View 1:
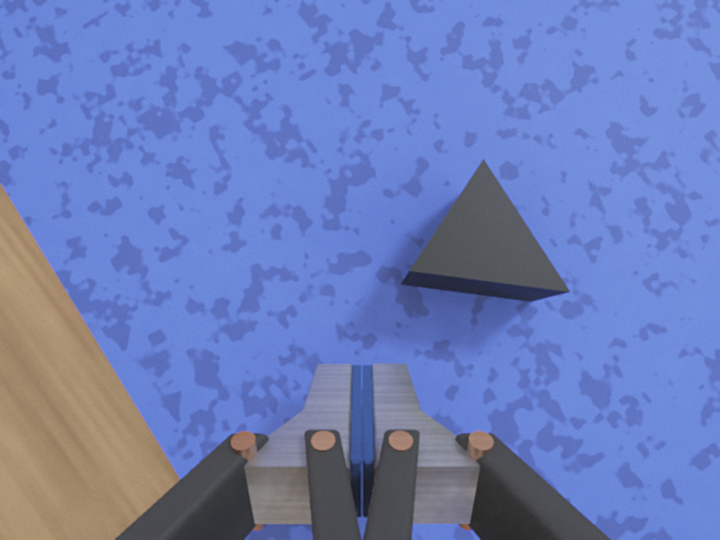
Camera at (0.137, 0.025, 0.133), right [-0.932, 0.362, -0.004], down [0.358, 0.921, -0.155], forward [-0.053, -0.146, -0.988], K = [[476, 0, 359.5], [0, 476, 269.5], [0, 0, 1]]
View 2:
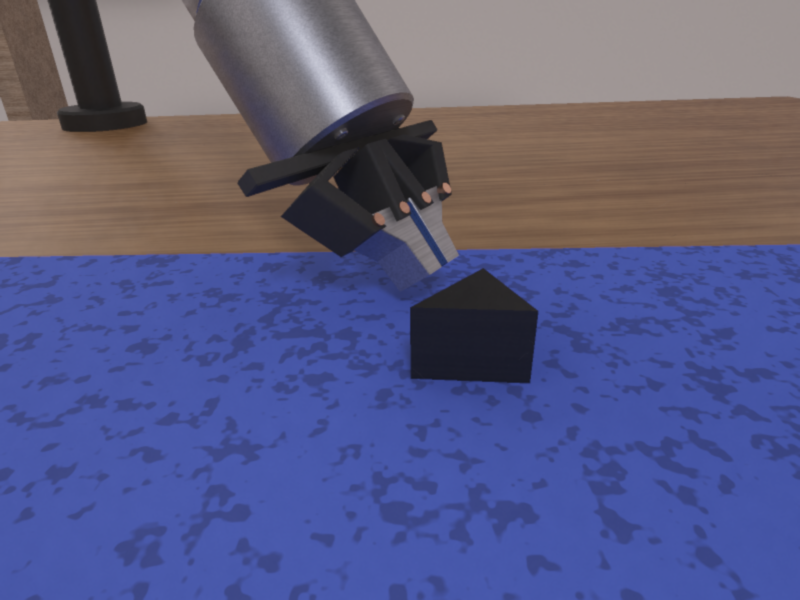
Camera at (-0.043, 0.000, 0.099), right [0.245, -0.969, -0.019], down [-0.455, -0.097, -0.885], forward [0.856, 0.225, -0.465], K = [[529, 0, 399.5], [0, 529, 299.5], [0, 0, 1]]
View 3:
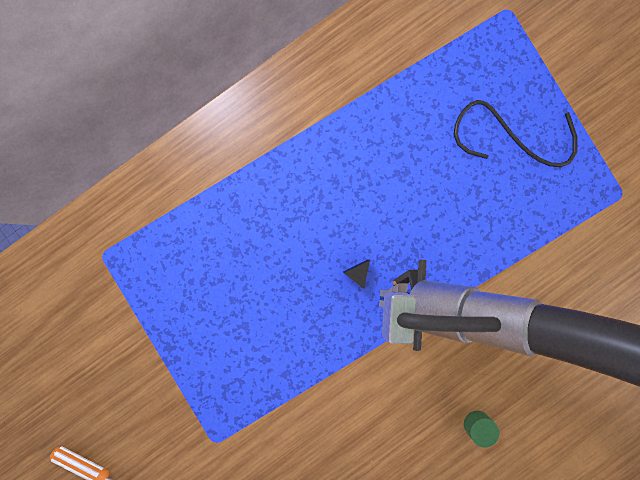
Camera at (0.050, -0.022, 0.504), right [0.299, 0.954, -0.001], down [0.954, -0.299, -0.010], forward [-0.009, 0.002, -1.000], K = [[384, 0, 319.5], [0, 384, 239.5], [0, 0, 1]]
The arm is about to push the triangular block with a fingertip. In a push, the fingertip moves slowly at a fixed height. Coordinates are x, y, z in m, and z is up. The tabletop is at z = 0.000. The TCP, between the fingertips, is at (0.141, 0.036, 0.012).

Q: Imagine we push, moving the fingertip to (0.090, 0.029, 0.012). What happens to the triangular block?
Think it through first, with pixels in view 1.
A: The push goes from (361, 391) to (537, 293).
In view 1, it goes mostly right.
The center of mass is at (474, 250).
The push's line passes below the center of mass.
Pushing right, below the center of mass, turns it counterclockwise.
Answer: It slides, and turns counterclockwise by about 20° (seen from above).

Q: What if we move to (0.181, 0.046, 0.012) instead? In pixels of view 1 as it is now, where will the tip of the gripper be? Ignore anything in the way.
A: (220, 493)
